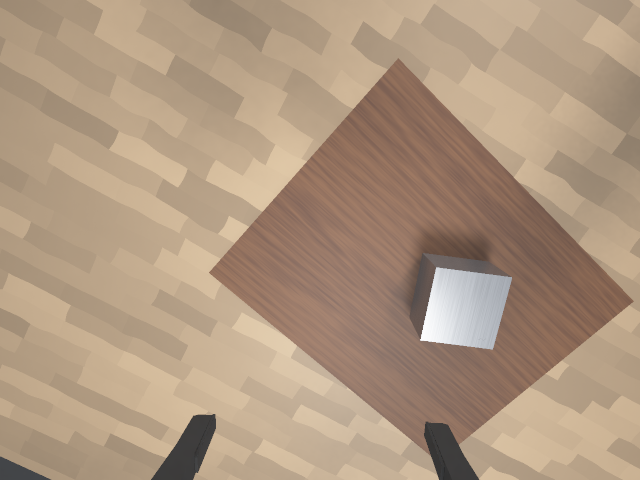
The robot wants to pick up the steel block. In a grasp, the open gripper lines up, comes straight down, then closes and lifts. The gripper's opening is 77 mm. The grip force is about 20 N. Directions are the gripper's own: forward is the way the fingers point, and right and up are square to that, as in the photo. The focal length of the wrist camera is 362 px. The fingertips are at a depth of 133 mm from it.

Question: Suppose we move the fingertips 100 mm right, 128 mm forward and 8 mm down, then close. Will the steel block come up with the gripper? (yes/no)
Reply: yes

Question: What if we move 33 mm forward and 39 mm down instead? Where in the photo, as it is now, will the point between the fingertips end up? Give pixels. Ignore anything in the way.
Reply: (319, 442)

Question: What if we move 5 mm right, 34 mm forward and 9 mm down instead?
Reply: (332, 388)
